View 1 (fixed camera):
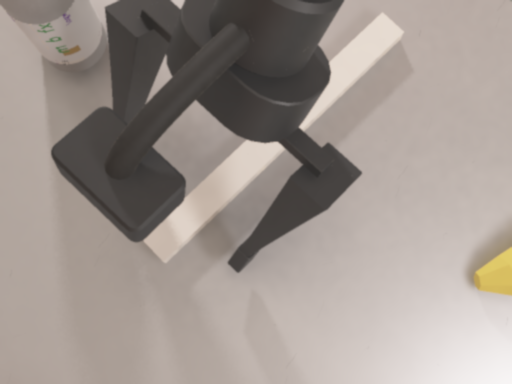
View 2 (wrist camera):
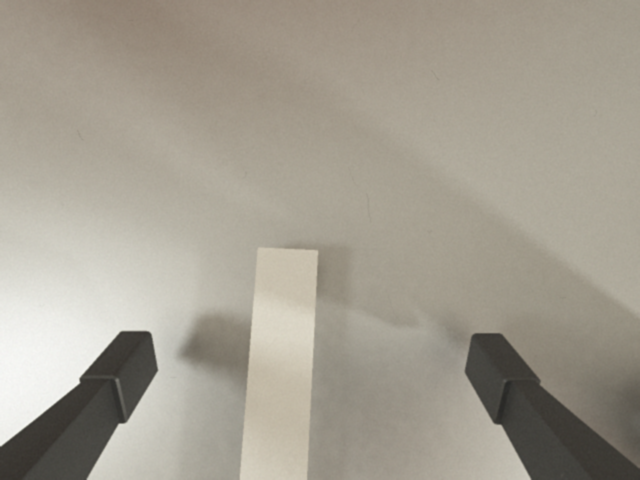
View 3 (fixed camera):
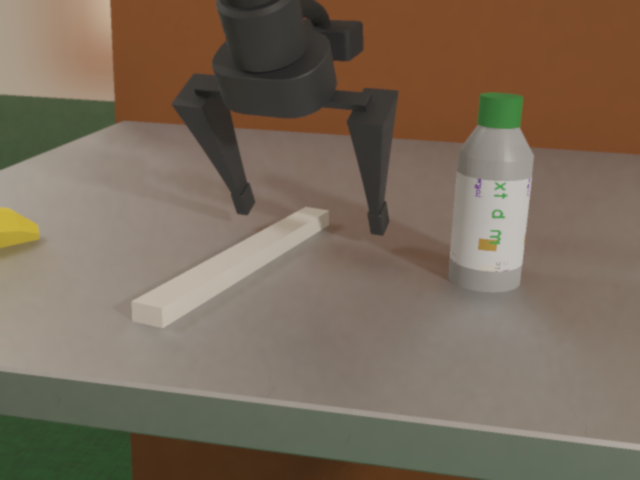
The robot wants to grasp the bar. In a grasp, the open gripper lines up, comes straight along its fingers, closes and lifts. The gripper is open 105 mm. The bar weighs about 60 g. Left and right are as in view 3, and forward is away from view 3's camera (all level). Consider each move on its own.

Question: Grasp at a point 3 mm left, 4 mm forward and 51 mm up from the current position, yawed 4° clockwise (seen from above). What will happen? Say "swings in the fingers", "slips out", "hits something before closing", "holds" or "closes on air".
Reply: closes on air

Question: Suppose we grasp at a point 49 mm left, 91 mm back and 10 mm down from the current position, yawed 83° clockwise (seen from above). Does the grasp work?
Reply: No

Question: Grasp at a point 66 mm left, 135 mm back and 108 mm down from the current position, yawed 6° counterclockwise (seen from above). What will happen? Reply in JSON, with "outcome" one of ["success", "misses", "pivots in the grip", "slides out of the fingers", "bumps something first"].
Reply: {"outcome": "bumps something first"}

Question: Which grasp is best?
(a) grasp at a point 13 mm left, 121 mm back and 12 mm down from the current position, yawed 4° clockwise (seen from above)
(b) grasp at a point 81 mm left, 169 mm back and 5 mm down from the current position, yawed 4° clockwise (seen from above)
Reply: (b)

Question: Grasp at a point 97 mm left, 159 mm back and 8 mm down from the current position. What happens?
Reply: It's held firmly, and lifts cleanly.

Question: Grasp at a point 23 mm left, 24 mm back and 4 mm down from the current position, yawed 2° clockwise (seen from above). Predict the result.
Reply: It's held firmly, and lifts cleanly.

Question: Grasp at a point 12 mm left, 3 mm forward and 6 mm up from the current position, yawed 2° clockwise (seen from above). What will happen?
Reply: The fingers miss it, and close on air.

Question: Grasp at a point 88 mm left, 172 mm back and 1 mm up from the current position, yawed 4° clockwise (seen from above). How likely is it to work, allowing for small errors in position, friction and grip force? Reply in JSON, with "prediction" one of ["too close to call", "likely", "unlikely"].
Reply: {"prediction": "too close to call"}

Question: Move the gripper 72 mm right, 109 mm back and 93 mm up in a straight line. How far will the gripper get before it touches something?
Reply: About 88 mm
